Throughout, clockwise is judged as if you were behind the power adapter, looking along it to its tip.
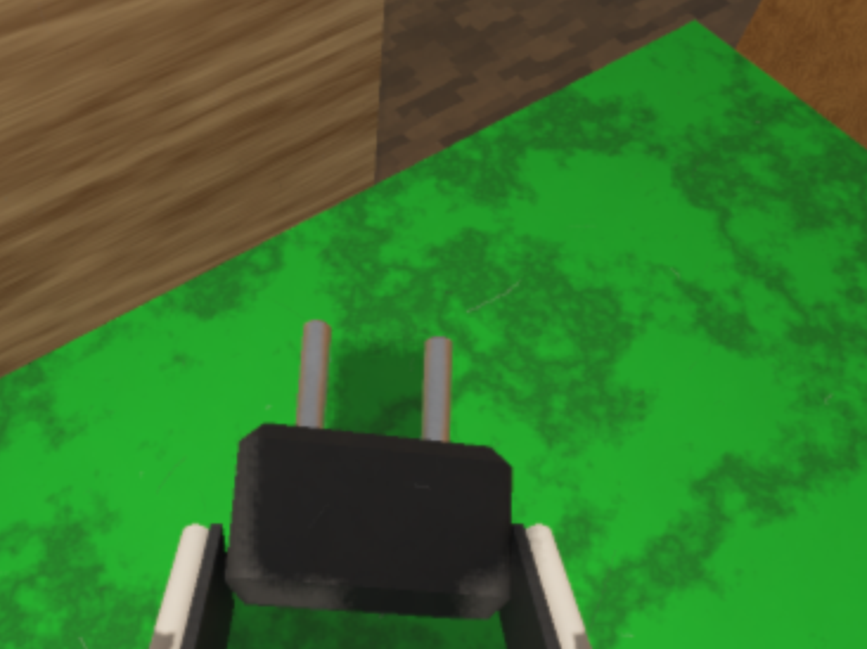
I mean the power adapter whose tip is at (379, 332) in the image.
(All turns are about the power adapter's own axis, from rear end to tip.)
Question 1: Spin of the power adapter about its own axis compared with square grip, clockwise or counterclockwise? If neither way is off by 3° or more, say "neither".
clockwise
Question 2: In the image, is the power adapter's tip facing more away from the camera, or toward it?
away
